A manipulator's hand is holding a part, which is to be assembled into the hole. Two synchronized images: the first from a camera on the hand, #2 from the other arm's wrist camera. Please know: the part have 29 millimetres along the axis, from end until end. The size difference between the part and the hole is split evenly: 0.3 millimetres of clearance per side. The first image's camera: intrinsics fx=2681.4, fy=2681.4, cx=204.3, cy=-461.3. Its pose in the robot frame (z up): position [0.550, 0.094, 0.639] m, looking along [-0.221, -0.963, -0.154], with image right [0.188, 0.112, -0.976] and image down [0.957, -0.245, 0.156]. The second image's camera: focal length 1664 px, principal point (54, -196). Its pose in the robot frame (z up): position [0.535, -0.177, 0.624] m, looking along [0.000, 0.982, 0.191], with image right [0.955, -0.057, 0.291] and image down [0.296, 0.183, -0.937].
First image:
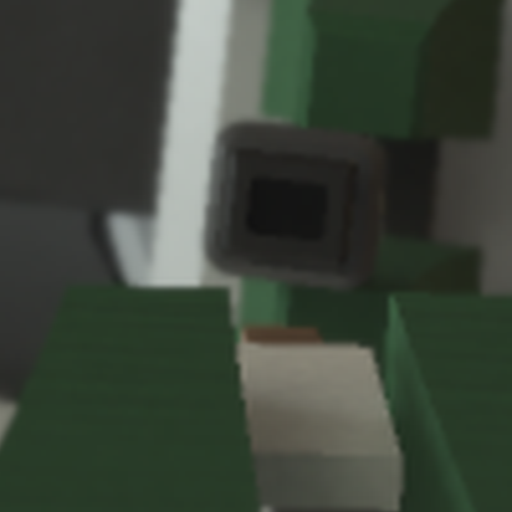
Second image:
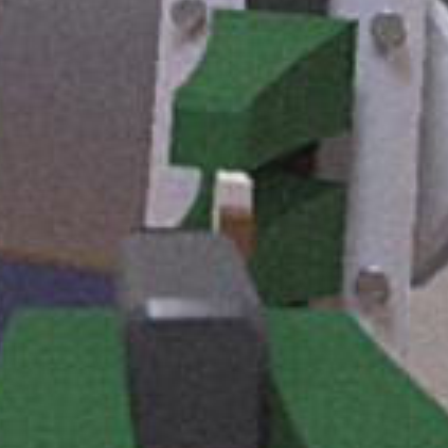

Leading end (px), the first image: (279, 352)
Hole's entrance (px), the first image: (287, 208)
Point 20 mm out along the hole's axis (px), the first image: (267, 223)
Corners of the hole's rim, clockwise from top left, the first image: (250, 175), (329, 184), (323, 242), (244, 233)
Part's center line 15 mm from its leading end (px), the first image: (299, 412)
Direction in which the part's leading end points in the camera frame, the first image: [-0.03, 0.13, 0.99]
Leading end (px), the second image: (235, 238)
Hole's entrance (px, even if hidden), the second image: (169, 272)
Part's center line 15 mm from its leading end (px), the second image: (229, 214)
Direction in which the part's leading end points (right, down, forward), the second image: [-0.07, -0.11, -0.99]
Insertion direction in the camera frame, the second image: [0.00, 0.00, -1.00]
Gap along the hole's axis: 12.8 mm
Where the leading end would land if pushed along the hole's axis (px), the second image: (255, 284)
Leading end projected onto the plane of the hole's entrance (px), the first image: (291, 331)
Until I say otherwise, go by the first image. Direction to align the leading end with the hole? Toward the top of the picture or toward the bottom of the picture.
Up
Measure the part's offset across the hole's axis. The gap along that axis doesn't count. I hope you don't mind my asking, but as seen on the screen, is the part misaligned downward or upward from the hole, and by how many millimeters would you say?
Downward, 6.3 mm
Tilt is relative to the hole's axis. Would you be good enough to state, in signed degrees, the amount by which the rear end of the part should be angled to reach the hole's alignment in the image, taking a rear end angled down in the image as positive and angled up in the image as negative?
-5°
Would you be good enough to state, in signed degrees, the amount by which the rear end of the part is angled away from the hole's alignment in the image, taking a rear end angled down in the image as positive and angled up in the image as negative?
+5°
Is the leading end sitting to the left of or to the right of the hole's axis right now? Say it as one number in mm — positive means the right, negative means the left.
0.2
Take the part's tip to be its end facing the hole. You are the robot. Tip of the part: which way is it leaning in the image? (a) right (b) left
b
